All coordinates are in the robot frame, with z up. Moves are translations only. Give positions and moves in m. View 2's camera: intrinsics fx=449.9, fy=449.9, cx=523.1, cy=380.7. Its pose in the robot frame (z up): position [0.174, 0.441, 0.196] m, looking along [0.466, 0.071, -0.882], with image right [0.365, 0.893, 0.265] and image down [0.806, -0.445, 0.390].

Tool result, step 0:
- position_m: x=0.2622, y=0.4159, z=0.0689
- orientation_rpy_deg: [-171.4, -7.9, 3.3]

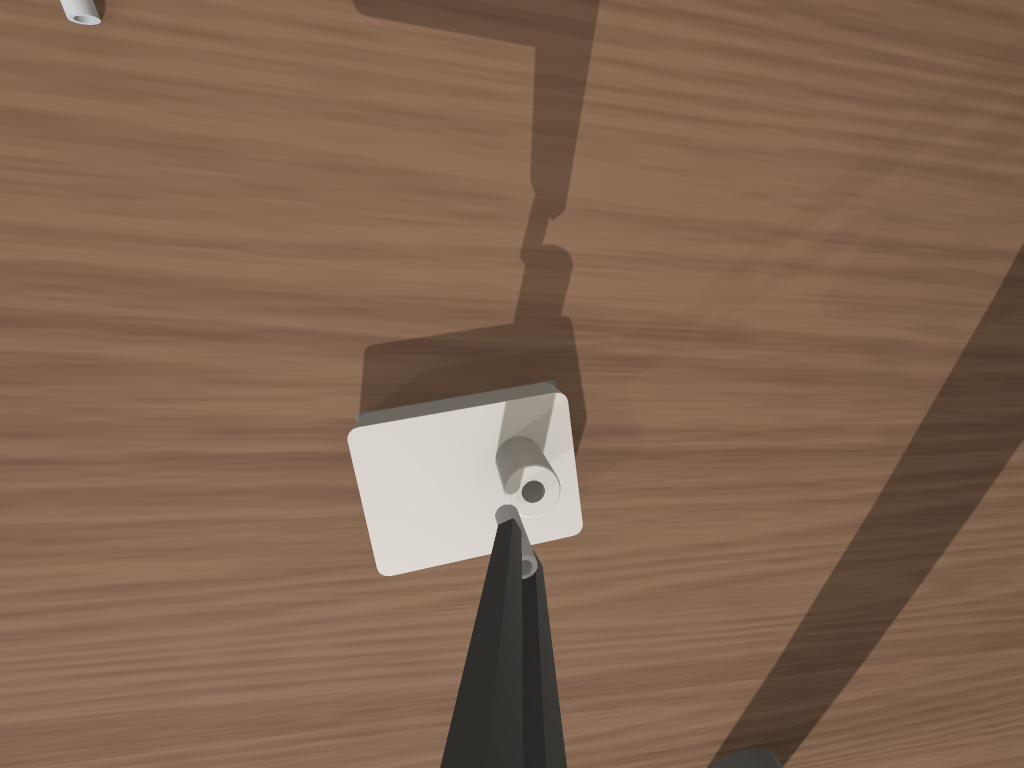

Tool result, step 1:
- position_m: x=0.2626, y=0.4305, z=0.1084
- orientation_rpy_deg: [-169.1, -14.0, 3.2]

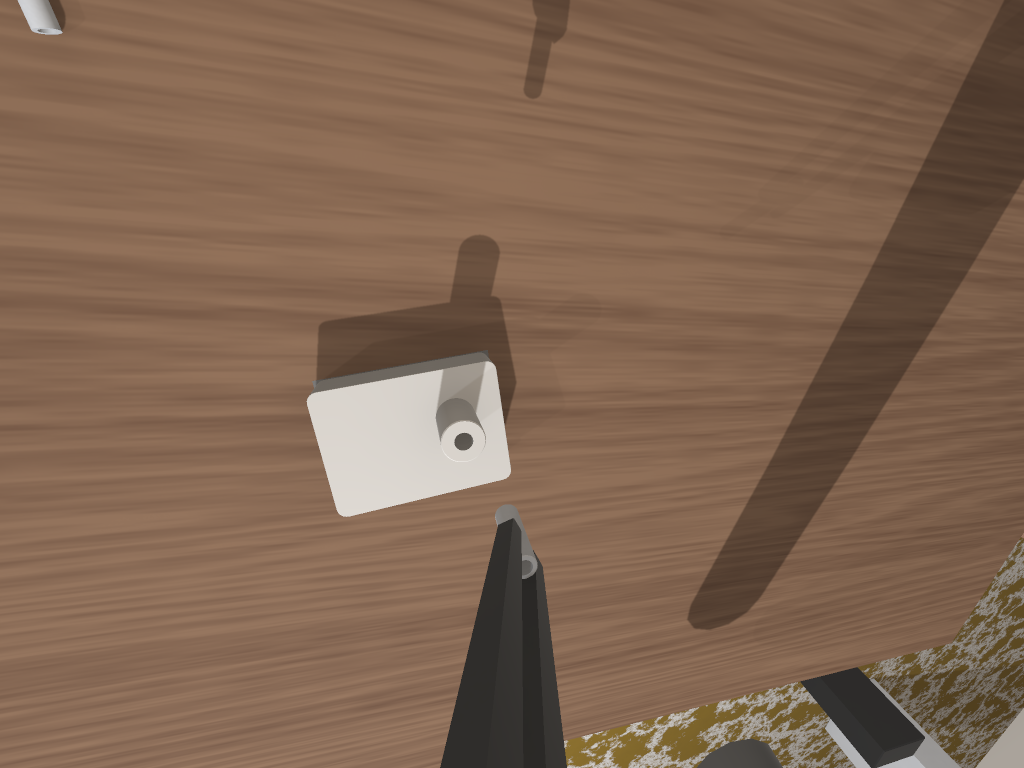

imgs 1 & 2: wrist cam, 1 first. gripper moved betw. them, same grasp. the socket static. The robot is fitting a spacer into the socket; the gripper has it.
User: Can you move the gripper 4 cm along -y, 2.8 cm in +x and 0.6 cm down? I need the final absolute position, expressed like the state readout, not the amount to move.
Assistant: x=0.2906, y=0.3905, z=0.1024
